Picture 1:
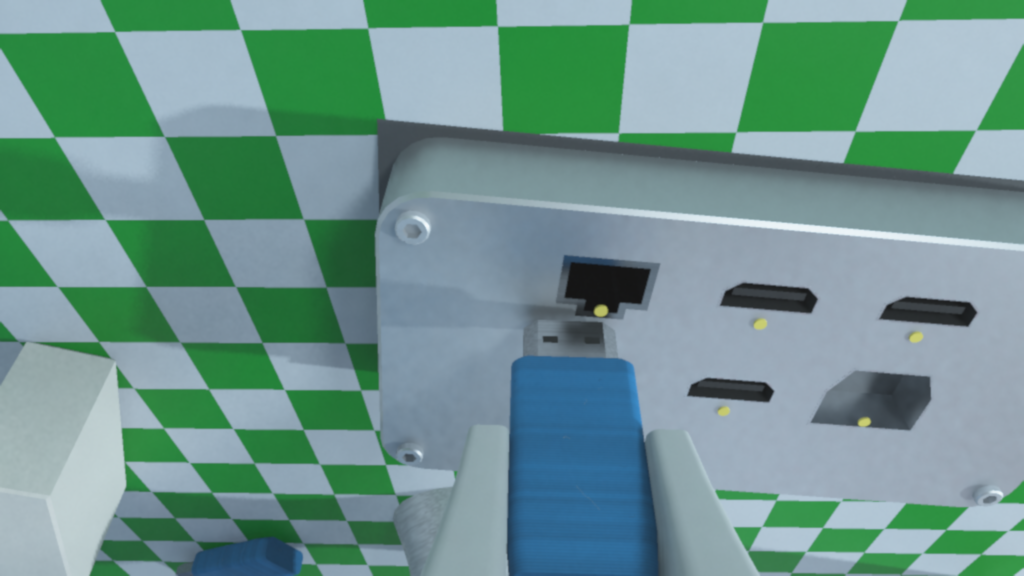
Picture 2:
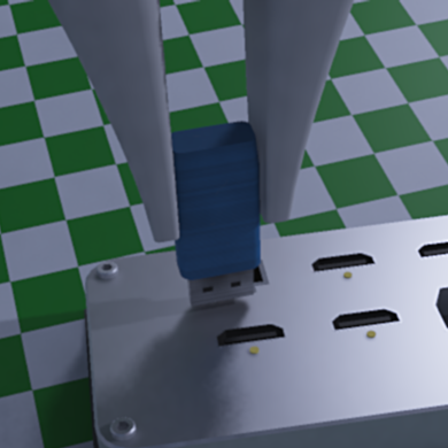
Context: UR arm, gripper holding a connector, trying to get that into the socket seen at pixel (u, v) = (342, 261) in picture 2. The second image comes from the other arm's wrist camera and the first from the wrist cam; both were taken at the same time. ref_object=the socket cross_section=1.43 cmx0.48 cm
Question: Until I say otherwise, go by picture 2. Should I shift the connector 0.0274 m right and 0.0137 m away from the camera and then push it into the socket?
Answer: No. Tilt the connector's rear end 3° away from the camera, pivoting on its tip. Turn it 4° clockwise, as seen from its rear end. Then make that move, and guide it straight in.
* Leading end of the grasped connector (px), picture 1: (569, 330)
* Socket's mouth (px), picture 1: (770, 297)
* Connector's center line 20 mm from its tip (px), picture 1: (574, 436)
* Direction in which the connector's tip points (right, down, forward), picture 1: [0.02, -0.66, 0.75]
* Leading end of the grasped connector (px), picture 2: (220, 294)
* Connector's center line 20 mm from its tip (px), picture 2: (216, 223)
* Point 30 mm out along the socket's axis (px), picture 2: (347, 148)
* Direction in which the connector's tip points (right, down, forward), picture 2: [0.05, 0.70, 0.71]
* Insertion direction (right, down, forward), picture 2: [0.06, 0.73, 0.68]
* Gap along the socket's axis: 0.0019 m
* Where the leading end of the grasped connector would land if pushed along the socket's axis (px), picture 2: (220, 301)
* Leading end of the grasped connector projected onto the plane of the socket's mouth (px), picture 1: (568, 321)
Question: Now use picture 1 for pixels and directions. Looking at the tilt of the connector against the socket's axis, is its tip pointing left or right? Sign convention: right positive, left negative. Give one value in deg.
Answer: 1
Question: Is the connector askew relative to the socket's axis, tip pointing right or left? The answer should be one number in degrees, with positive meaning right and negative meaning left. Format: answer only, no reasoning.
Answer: 1
